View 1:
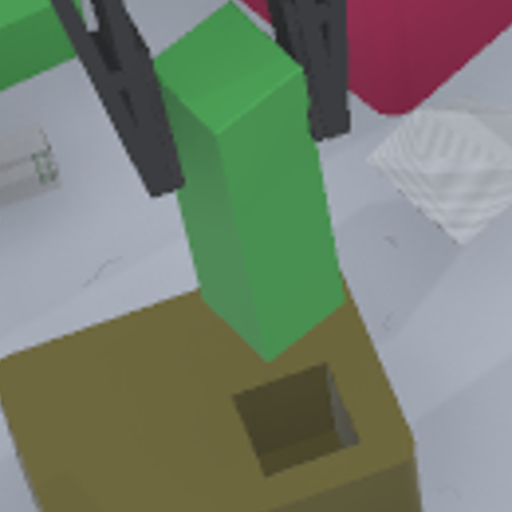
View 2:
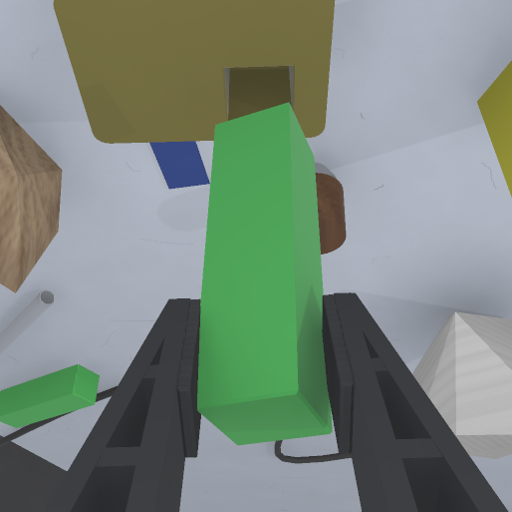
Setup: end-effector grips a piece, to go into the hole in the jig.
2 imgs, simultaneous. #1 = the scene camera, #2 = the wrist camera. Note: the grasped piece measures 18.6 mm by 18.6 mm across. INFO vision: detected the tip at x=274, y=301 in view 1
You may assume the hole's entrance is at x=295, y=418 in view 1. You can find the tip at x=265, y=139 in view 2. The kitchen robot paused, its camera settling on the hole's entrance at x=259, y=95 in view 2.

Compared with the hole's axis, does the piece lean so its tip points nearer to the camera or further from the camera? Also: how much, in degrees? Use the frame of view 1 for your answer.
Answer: further, 0.2°

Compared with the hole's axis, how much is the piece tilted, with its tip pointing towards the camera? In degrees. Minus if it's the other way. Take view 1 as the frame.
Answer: -0.2

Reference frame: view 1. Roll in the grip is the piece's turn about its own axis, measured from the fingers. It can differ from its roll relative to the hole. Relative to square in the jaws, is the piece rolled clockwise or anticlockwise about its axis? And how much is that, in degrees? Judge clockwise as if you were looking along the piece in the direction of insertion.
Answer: anticlockwise, 20.4°

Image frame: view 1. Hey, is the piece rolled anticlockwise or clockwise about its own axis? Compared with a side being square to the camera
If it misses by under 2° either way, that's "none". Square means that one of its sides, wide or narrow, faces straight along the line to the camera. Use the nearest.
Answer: anticlockwise

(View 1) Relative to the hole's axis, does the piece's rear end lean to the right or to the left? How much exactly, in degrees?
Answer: left, 1.2°

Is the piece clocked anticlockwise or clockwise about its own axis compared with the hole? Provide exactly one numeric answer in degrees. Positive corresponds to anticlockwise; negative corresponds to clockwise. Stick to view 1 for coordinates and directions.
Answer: 20.4

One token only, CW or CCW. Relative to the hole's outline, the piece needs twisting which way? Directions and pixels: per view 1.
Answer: CW

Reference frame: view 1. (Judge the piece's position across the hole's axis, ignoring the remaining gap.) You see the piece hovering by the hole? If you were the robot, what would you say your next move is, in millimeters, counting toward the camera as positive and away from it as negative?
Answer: +8.2 mm

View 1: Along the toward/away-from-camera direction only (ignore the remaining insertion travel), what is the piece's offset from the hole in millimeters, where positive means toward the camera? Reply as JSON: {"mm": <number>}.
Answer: {"mm": -8.2}
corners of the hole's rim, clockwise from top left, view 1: x=231, y=394, x=325, y=361, x=359, y=442, x=265, y=475
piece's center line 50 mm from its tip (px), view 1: x=238, y=138
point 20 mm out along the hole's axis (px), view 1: x=285, y=360
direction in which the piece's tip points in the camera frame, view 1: [0.06, 0.33, 0.94]
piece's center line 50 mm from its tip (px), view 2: x=265, y=318
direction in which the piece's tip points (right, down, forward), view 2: [0.03, -0.77, 0.64]
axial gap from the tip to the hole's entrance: 26.9 mm
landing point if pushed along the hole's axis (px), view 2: x=264, y=71
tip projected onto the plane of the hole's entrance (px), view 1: x=287, y=381

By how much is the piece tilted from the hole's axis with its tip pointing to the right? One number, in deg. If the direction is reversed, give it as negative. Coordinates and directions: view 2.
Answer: 1.2
